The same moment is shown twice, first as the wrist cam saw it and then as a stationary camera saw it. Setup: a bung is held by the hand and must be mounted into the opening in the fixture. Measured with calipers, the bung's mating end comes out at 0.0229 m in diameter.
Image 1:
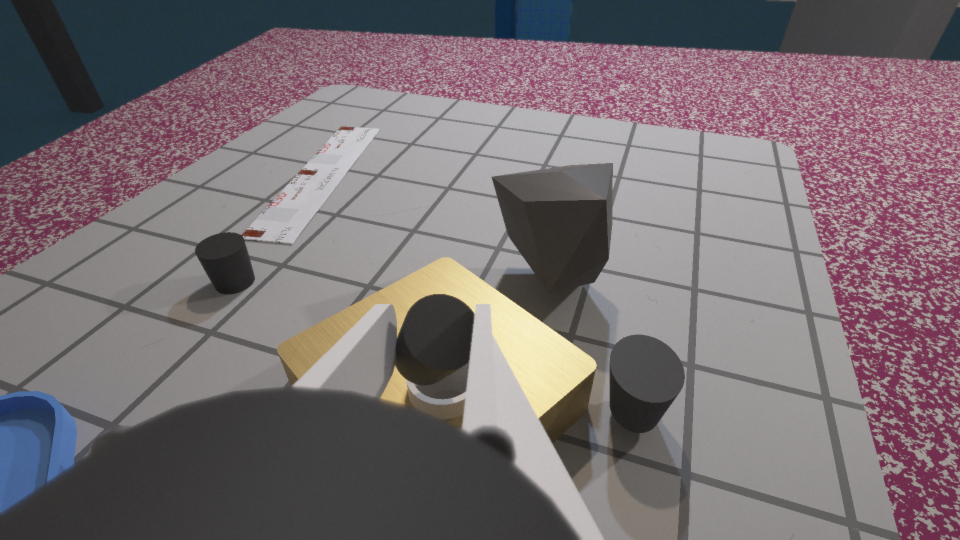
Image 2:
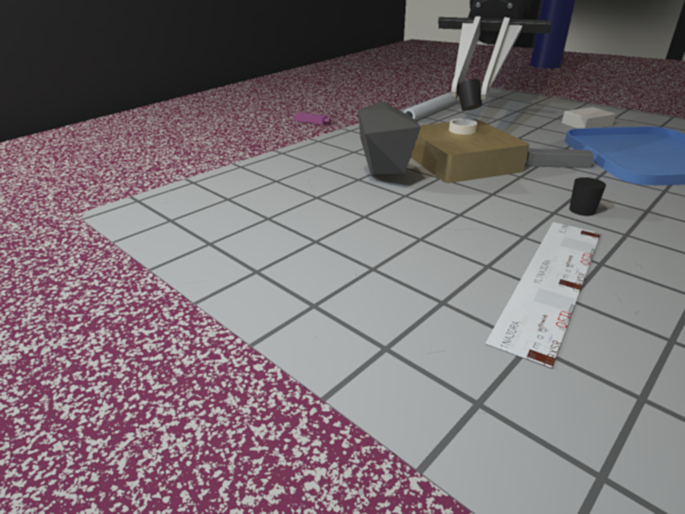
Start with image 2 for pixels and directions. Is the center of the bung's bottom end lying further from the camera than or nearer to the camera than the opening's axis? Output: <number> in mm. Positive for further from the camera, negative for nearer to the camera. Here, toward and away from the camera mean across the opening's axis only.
+3.4
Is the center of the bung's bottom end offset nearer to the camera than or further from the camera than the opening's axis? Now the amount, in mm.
Further, 3.4 mm
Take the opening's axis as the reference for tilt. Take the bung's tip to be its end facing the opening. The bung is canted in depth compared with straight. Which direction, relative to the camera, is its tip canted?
Toward the camera
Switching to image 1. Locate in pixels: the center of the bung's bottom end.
(423, 355)
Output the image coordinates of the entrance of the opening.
(444, 372)
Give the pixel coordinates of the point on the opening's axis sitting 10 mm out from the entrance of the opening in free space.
(442, 354)
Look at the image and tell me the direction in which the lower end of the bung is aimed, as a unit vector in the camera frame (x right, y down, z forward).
[-0.34, 0.43, 0.84]
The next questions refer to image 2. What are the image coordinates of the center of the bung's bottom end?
(471, 107)
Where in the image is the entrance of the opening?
(463, 122)
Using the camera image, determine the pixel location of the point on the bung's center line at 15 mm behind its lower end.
(469, 93)
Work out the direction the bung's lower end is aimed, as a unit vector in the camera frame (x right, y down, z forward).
[0.16, 0.99, 0.04]
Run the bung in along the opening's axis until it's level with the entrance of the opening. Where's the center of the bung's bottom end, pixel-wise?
(469, 121)
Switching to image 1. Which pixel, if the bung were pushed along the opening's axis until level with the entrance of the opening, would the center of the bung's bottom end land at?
(426, 382)
